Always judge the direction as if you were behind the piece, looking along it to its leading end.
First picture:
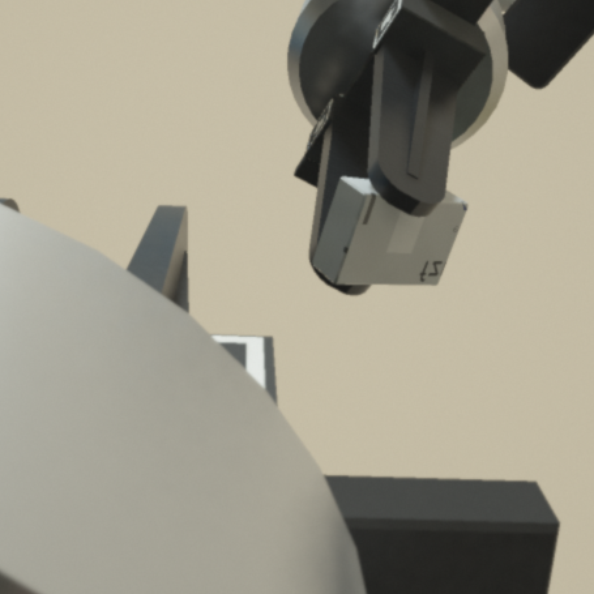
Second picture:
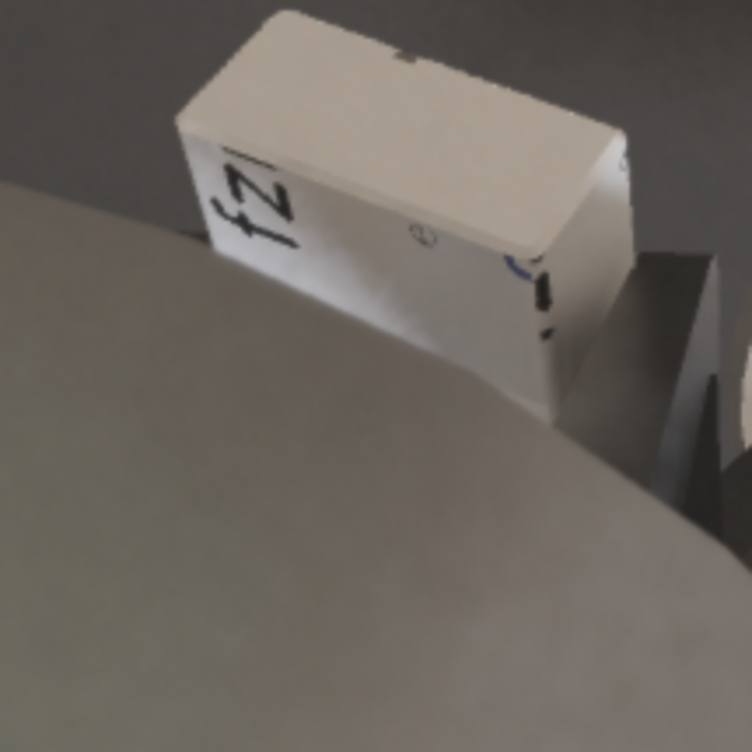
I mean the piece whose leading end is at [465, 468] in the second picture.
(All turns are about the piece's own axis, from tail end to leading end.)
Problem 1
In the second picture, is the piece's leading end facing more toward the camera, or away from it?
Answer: Away
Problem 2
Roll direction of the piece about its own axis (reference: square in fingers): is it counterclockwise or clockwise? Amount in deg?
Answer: Clockwise, 23 degrees
